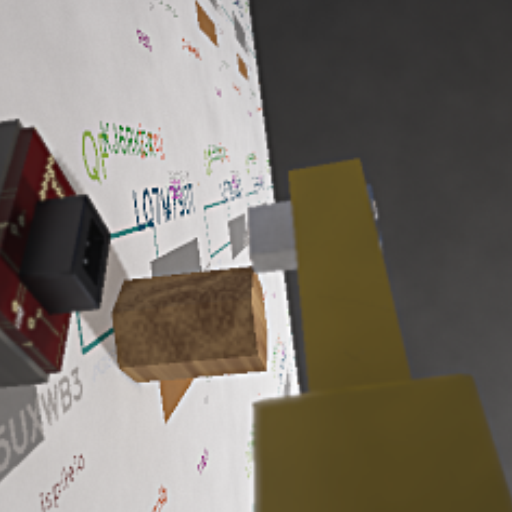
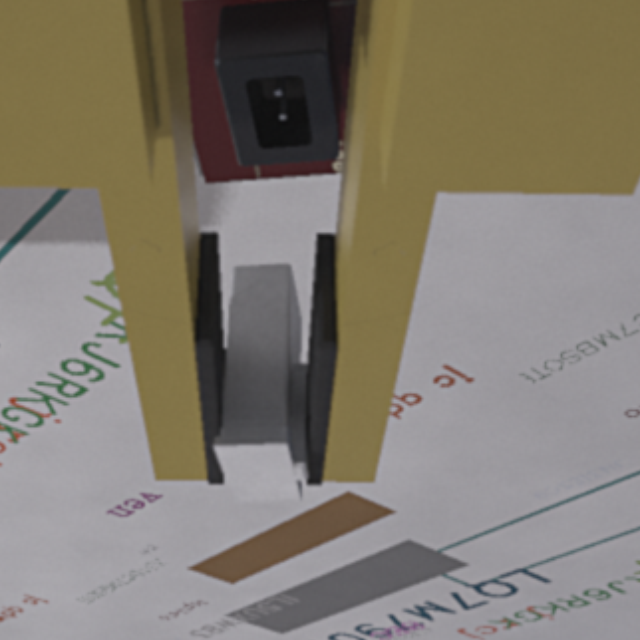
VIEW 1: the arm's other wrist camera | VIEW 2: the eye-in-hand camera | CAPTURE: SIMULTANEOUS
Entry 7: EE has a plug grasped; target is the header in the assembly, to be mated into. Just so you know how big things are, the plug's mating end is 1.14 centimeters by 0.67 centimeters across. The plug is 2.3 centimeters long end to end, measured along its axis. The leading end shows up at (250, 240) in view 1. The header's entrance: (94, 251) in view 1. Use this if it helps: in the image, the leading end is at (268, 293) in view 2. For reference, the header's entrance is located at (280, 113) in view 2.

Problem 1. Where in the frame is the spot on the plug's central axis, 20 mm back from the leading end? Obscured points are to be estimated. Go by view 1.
(359, 226)
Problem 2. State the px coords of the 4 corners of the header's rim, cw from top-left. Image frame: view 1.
(91, 215), (104, 237), (96, 288), (82, 267)
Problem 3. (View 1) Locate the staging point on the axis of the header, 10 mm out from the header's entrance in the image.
(143, 245)
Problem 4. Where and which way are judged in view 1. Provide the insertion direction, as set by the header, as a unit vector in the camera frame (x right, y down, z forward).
[-0.98, 0.12, 0.14]
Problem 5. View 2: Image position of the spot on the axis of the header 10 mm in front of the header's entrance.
(277, 170)
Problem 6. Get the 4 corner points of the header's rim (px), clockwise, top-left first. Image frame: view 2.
(244, 79), (302, 74), (313, 145), (259, 149)
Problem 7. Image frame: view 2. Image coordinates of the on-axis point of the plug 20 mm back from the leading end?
(261, 448)
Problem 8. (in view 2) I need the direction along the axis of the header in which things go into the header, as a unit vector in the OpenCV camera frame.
[0.03, -0.86, 0.52]
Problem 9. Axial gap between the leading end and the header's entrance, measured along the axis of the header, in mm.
30.8 mm
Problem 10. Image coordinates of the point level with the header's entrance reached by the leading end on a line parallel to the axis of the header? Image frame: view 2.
(278, 103)
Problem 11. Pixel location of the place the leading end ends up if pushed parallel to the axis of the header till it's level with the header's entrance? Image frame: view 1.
(92, 258)
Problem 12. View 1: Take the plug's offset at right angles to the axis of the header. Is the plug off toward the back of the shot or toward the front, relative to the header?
Toward the front
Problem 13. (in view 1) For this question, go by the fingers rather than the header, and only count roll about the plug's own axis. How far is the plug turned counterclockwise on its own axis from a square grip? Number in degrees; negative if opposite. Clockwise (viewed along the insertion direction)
8
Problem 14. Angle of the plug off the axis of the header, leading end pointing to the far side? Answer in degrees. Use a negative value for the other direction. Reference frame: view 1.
0
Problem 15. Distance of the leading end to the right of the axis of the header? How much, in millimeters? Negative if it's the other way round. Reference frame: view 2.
-0.3
